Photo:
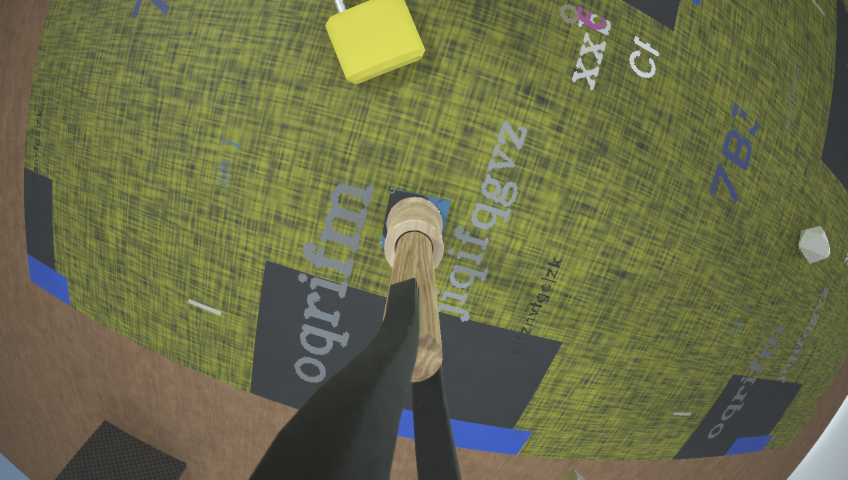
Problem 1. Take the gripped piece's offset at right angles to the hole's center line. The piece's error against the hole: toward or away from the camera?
Toward
